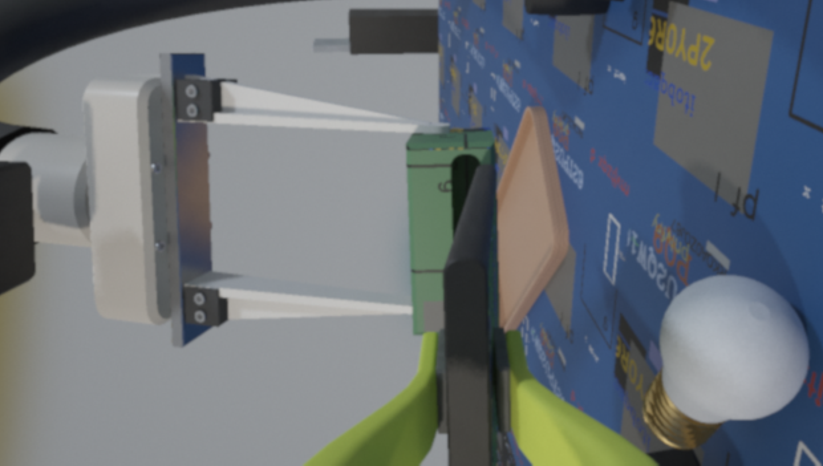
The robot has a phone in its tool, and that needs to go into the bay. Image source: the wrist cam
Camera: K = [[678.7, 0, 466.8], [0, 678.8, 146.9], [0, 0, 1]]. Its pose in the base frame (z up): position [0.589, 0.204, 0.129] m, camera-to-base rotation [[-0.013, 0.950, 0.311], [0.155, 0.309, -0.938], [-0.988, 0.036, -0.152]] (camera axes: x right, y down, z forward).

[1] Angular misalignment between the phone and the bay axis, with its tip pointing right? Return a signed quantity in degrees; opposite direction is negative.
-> 3
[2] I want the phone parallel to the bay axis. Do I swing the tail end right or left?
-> right
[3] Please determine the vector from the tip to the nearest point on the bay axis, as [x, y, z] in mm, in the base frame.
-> [-1.6, -1.4, 7.1]
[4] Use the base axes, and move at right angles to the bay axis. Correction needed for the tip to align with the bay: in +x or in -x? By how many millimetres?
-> 1.6 mm -x
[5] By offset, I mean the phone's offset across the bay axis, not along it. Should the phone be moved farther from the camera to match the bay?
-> No
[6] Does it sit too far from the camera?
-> Yes.
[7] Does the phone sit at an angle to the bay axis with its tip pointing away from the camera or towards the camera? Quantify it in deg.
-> 3 degrees away
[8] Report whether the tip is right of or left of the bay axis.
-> right
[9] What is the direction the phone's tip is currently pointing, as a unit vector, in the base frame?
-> [0.22, -0.95, -0.21]
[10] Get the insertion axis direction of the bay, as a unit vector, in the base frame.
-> [0.18, -0.97, -0.15]
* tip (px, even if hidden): [488, 243]
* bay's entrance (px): [467, 238]
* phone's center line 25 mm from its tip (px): [486, 262]
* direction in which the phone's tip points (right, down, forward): [0.05, -0.09, 0.99]
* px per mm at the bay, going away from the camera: 2.7
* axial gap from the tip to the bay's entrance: 1.6 mm
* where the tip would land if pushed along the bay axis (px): [487, 242]
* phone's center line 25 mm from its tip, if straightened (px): [490, 265]
